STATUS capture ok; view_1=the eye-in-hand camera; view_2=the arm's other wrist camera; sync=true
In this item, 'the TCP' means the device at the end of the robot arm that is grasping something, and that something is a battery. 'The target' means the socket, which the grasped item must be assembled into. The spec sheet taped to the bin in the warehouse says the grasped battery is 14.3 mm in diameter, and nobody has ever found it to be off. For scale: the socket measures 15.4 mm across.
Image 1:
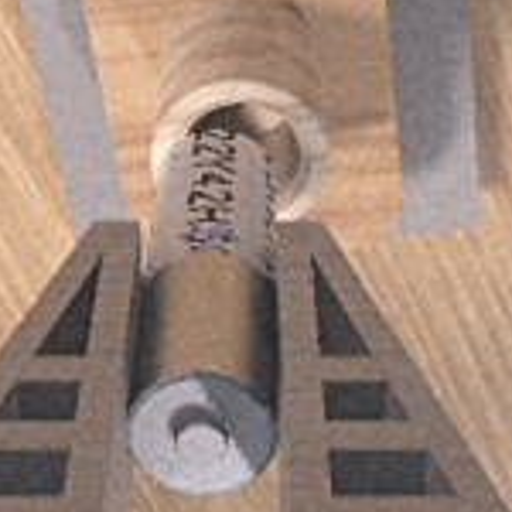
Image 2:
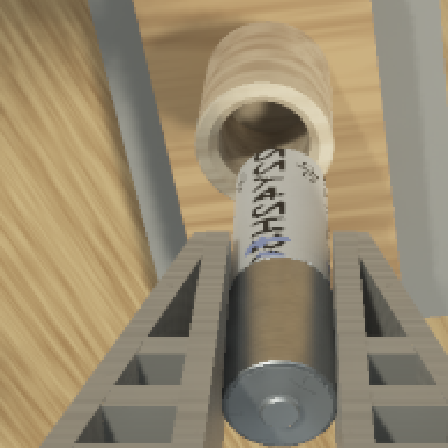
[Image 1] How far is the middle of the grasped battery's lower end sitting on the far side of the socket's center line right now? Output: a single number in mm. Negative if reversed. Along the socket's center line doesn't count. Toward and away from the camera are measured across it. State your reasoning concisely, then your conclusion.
Image 1: tip at [216, 180], socket at [240, 162]
Image 2: tip at [281, 186], socket at [263, 148]
Let g be the gap along the axis, d the offset away from image 1's camera, and s the offset to the right in image 1
s ≈ -3.0 mm
In image 1 it looks 2.2 mm out along the axis: 0.5 g + 0.87 d + 0.01 s = 2.2
In image 2 it looks 5.8 mm out along the axis: 0.47 g - 0.88 d + 0.06 s = 5.8
Solving: g = 8.4 mm, d = -2.3 mm
So: -2.3
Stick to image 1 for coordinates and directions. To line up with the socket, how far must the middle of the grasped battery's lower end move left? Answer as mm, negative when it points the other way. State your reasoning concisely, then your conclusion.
Tip at [216, 180], socket at [240, 162]
Gap along the axis ≈ 8.5 mm
Pushed straight in, it lands at [217, 146]
Its miss has a component of 23.3 px left
Scale that way ≈ 7.88 px/mm
Offset = 23.3 / 7.88 = 3.0 mm
So: -3.0
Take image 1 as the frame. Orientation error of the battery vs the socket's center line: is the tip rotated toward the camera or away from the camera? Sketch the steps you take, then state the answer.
Tip at [216, 180]
50 mm back along its center line: [201, 437]
If it were straight, that would be at [209, 455]
The difference has a component of 18.2 px toward the camera
At about 8.28 px/mm, that's 18.2 / 8.28 = 2.2 mm
Its tail end leans asin(2.2 / 50) = 3° that way, so its tip points away from the camera
So: away
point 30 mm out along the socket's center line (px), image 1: [240, 298]
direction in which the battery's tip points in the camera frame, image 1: [0.02, -0.51, 0.86]
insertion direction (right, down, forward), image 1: [0.00, -0.54, 0.84]
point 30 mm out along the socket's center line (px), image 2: [257, 248]
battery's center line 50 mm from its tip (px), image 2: [279, 407]
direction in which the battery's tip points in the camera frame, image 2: [-0.02, -0.58, 0.82]
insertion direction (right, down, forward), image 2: [0.00, -0.54, 0.84]
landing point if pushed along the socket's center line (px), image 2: [281, 160]
